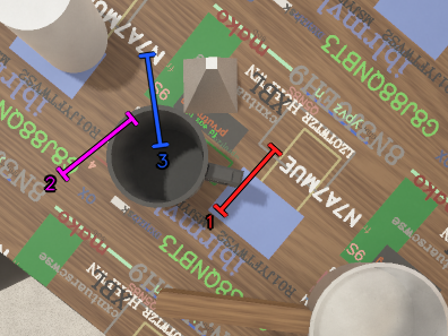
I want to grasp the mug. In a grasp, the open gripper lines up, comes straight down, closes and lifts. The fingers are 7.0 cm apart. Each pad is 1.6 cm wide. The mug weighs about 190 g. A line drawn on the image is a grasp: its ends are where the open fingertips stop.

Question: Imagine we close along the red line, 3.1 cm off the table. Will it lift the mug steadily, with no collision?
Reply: No
